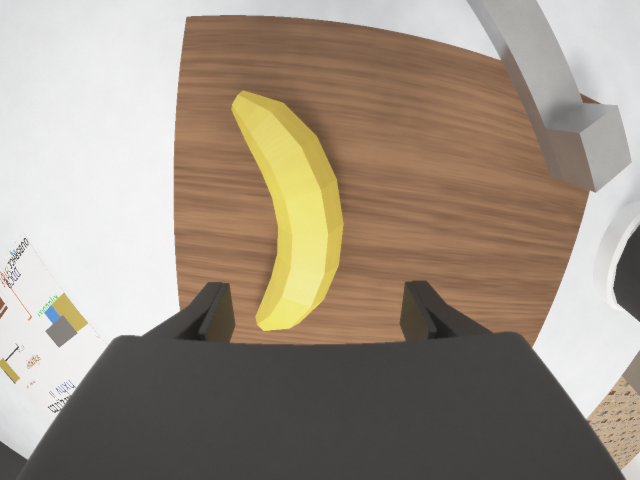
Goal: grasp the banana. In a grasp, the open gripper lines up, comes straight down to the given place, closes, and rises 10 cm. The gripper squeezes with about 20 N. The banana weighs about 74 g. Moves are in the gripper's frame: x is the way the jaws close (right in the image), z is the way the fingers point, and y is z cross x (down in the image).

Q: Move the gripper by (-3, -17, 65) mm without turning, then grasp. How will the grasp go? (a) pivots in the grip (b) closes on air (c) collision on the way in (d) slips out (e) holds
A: e
